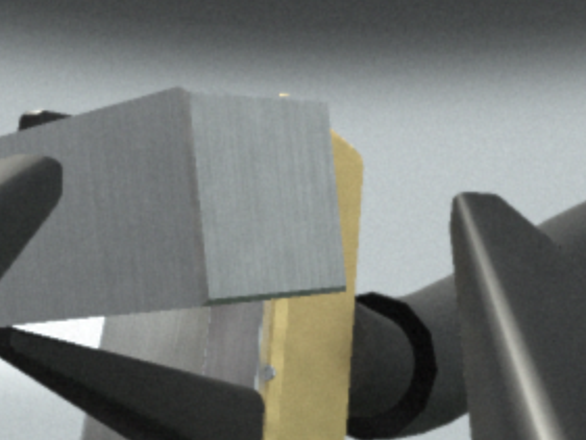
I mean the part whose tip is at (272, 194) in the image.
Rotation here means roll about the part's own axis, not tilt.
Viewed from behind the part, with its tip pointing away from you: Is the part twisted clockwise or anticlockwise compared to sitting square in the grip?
clockwise

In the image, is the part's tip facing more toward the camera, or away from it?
toward

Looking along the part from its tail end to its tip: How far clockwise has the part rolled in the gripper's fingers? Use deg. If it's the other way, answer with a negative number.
14

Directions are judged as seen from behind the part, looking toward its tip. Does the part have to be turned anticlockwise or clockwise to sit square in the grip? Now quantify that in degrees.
14° anticlockwise

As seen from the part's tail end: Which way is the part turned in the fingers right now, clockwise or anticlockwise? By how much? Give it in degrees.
14° clockwise
